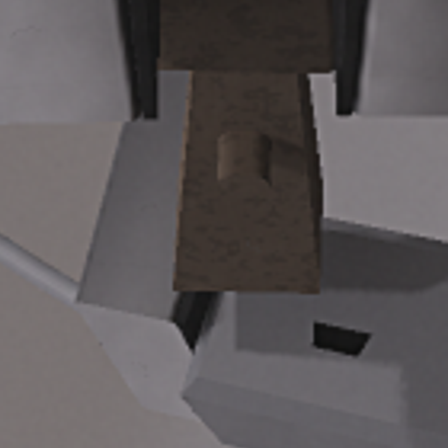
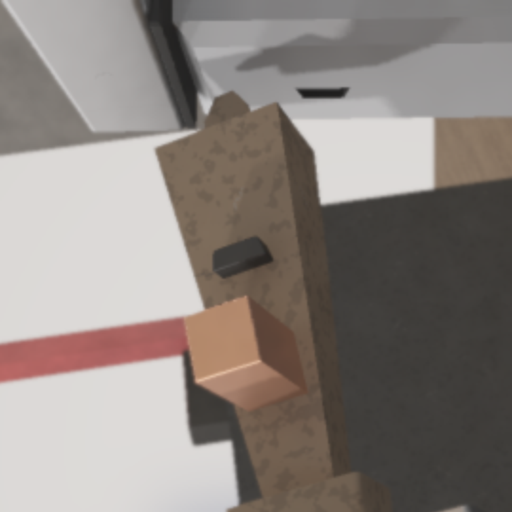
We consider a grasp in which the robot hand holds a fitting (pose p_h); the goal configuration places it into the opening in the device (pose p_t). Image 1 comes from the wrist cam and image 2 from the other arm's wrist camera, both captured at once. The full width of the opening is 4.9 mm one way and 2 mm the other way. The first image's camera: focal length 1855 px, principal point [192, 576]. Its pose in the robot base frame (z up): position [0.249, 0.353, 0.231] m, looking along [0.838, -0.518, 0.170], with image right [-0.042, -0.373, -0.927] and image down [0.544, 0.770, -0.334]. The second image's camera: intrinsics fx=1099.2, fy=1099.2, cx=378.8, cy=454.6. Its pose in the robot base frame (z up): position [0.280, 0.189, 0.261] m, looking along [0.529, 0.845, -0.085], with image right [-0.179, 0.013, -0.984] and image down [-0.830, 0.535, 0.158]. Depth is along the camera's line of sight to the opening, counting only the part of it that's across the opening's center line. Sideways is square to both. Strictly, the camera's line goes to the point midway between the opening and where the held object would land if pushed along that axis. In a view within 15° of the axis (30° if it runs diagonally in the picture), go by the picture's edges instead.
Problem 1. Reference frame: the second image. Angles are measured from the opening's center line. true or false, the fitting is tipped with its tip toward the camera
false

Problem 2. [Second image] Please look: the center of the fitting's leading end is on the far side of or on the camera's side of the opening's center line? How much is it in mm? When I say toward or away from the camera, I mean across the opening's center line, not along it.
camera's side, 3.0 mm

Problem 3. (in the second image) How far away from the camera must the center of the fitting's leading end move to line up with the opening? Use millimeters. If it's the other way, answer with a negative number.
3.0

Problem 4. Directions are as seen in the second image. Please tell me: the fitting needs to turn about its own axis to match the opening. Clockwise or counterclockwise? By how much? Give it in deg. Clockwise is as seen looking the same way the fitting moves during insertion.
clockwise, 16 degrees

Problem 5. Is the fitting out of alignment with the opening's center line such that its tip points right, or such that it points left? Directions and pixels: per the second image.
left

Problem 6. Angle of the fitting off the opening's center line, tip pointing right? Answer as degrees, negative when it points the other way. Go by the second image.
-11

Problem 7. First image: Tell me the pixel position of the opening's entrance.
[339, 339]

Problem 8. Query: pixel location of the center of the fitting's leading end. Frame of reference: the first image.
[248, 267]

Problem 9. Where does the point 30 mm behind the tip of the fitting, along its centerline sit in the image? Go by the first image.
[246, 70]

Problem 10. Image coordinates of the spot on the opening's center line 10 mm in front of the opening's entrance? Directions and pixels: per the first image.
[314, 296]

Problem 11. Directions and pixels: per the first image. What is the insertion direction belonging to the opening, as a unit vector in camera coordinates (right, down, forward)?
[0.26, 0.21, 0.94]

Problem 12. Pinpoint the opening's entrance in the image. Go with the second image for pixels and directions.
[323, 93]

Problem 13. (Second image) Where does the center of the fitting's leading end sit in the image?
[225, 95]

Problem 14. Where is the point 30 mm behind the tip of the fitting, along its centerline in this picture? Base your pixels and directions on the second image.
[291, 410]

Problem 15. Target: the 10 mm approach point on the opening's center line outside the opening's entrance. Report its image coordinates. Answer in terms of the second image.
[324, 196]

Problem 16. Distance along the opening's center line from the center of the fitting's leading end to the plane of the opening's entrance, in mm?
1.9 mm

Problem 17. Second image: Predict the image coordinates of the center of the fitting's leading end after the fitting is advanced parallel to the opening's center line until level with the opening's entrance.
[225, 75]

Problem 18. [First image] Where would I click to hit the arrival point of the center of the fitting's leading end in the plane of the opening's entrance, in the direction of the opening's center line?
[253, 275]

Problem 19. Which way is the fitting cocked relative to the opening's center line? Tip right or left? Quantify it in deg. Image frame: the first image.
left, 13 degrees

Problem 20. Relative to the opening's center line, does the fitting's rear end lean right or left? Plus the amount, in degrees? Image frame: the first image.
right, 13 degrees
